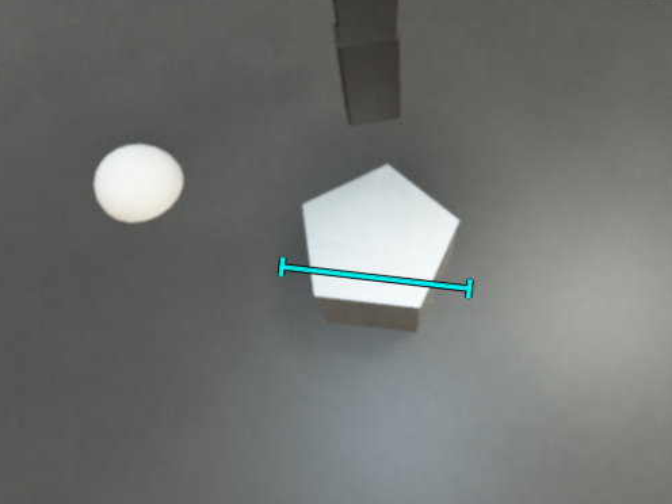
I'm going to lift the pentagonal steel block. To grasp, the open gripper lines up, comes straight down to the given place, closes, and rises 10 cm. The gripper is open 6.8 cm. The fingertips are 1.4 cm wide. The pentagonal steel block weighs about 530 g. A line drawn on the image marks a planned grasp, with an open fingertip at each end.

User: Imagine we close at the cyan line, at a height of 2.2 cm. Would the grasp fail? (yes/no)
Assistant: no
